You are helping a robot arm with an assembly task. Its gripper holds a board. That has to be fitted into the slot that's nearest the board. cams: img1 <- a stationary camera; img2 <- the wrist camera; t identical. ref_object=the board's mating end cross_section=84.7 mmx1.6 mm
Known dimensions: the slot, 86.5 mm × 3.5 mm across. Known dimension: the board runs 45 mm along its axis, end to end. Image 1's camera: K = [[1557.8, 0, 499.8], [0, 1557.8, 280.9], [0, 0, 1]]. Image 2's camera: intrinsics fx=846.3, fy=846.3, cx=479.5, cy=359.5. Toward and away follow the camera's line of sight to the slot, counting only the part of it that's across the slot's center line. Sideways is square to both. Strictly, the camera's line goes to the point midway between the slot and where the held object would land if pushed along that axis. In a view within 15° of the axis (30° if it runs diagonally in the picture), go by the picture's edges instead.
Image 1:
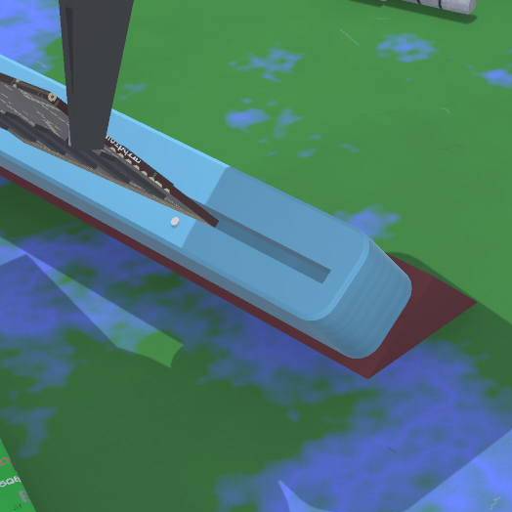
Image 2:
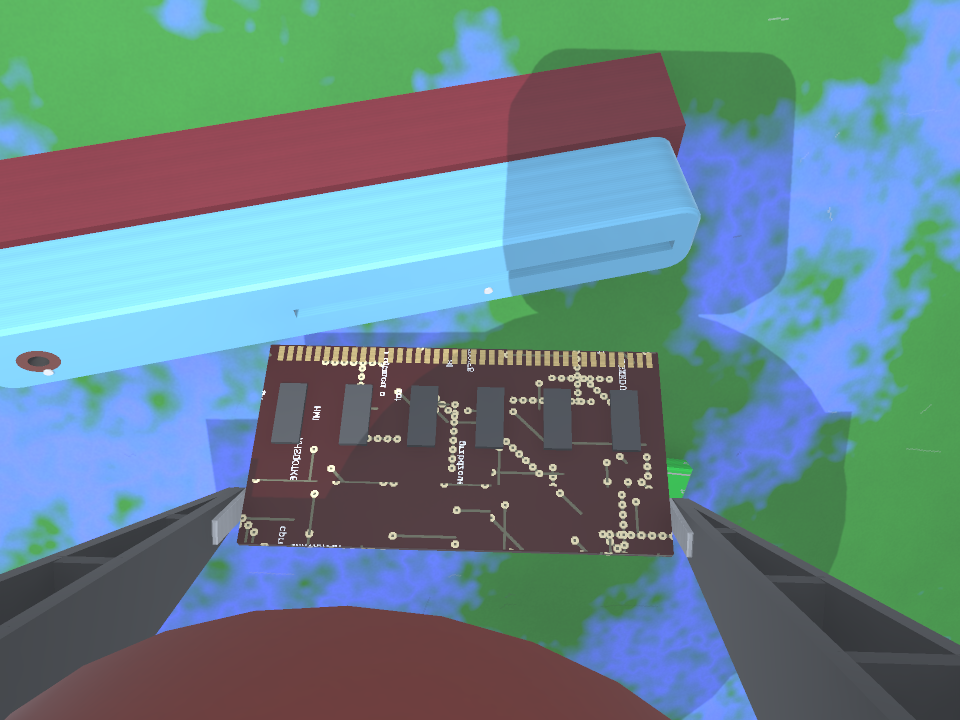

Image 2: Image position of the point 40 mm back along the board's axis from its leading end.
[454, 526]
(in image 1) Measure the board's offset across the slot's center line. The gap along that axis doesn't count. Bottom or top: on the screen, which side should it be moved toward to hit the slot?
top
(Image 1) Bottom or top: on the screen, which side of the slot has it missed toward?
bottom
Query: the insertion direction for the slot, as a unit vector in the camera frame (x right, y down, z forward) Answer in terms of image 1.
[0.37, 0.41, 0.83]
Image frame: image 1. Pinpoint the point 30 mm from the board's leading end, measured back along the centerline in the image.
[7, 99]
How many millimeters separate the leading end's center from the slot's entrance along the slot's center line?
14.1 mm
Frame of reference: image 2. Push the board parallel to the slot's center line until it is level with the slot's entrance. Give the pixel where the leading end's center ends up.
[450, 297]
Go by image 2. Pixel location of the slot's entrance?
[488, 278]
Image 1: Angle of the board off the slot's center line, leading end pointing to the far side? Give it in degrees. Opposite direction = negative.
-14
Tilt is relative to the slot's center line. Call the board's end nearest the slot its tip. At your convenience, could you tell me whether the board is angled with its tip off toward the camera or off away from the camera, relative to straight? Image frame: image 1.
Toward
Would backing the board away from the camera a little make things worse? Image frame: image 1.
Yes
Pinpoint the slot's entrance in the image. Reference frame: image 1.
[187, 204]
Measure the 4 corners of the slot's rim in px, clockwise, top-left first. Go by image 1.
[70, 136], [330, 269], [321, 283], [61, 148]
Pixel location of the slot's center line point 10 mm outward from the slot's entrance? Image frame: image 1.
[162, 183]
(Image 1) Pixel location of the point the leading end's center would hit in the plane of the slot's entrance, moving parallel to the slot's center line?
[150, 208]
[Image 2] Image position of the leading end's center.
[463, 349]
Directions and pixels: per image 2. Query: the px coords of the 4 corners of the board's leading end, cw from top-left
[279, 344], [648, 351], [647, 355], [281, 347]
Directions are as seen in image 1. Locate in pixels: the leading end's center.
[113, 178]
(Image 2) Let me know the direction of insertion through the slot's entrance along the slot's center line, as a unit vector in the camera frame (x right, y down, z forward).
[-0.21, -0.85, 0.48]
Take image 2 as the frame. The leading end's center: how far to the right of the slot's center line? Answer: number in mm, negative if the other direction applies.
-9.1
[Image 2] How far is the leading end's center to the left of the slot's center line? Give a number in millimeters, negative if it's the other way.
9.1
